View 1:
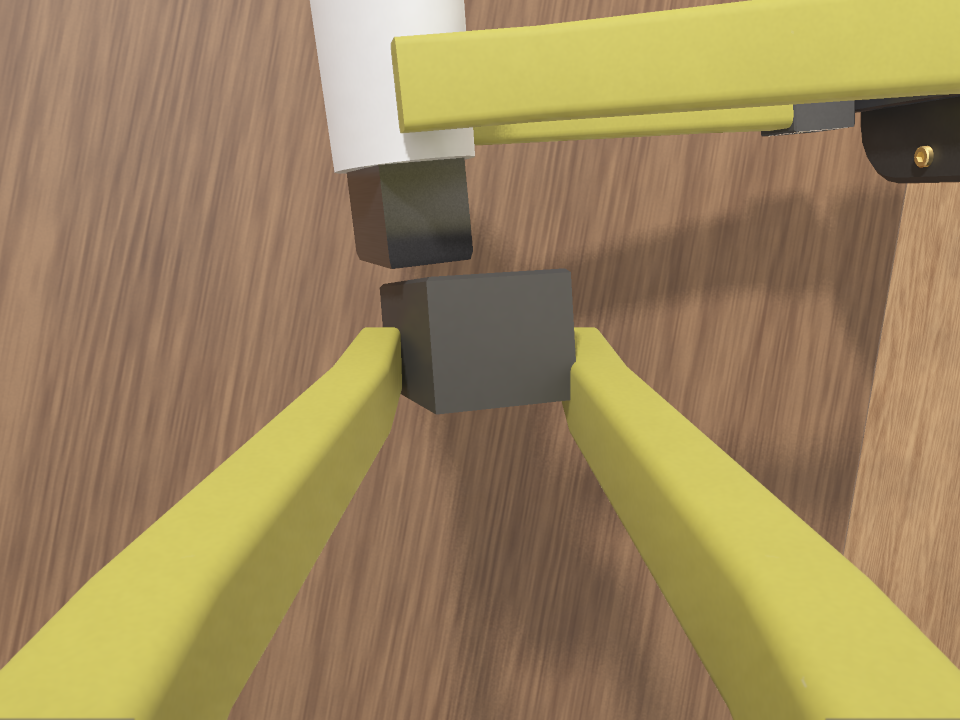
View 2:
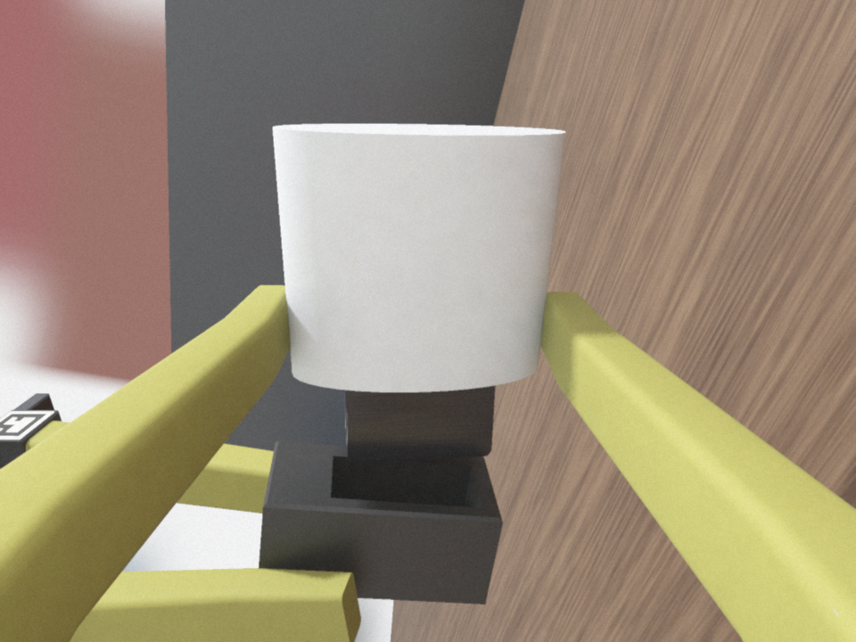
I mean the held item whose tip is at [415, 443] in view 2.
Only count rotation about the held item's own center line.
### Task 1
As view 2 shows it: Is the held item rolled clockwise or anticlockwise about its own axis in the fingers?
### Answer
Anticlockwise
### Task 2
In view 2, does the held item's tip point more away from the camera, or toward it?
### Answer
Away
